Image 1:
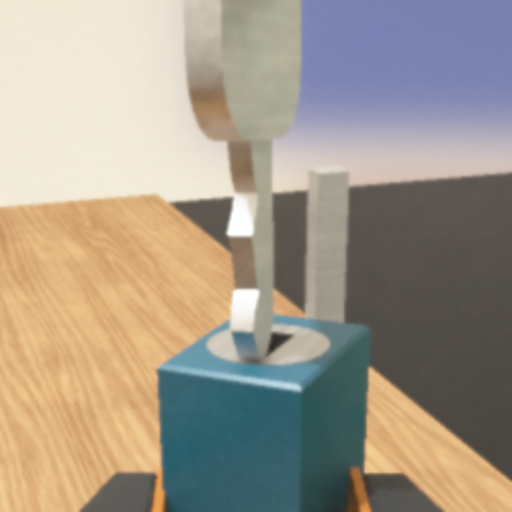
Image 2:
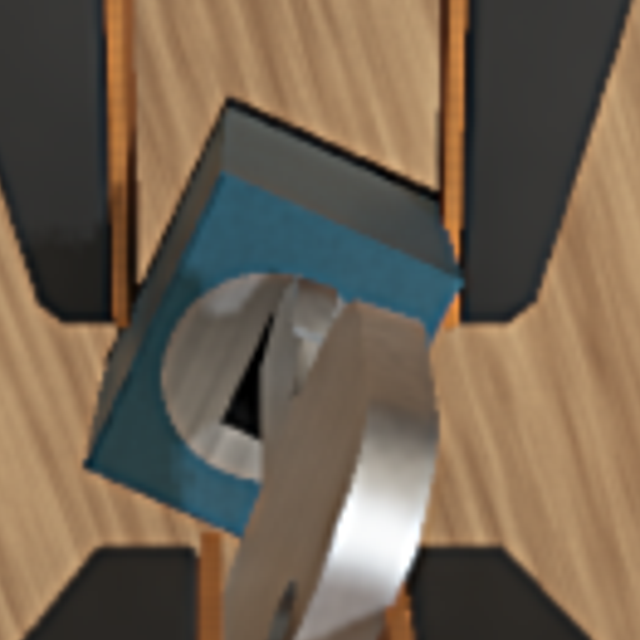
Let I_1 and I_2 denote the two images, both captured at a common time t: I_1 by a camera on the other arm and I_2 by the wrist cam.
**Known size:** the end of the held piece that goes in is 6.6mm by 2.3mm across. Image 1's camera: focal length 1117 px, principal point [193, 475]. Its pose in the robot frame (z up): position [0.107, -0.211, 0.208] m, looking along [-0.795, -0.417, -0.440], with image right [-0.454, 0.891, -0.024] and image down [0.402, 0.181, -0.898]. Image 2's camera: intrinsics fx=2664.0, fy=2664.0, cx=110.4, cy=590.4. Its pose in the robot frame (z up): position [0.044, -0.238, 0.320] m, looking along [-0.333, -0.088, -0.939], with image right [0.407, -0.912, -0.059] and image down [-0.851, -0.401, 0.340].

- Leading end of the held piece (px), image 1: [252, 355]
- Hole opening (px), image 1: [268, 344]
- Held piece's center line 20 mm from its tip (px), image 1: [249, 146]
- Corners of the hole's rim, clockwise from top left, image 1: [239, 353], [268, 331], [295, 335], [267, 357]
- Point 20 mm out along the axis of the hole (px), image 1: [268, 144]
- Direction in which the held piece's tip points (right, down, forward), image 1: [0.03, 0.95, 0.30]
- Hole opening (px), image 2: [269, 378]
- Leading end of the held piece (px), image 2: [298, 309]
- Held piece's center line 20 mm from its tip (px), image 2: [306, 457]
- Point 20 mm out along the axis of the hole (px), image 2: [270, 482]
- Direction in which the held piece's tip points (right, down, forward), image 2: [0.04, -0.47, 0.88]
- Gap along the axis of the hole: 0.3 mm
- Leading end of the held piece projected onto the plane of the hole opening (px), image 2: [298, 308]
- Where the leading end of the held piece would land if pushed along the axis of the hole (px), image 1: [252, 358]
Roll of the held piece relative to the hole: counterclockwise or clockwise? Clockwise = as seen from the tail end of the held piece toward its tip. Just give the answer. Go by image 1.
Counterclockwise
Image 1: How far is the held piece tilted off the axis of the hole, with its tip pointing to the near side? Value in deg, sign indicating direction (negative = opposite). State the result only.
8
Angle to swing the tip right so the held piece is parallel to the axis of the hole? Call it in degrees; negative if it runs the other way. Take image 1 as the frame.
-1
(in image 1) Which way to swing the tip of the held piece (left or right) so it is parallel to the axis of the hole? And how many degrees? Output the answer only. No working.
Left, 1°
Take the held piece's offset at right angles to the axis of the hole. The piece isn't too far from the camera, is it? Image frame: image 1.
No, it isn't.
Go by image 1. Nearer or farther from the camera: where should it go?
farther
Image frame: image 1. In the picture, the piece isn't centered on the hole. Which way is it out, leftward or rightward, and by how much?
Leftward, 1.6 mm
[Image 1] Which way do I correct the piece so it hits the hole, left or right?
right
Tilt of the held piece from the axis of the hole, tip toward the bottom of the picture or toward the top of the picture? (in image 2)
Up
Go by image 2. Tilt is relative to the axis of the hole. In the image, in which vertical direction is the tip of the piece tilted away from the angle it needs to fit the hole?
Up
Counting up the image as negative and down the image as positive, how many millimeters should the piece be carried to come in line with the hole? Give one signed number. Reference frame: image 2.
+4.2 mm
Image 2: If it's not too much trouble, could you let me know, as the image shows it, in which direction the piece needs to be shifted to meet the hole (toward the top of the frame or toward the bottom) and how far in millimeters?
Toward the bottom of the frame, 4.2 mm
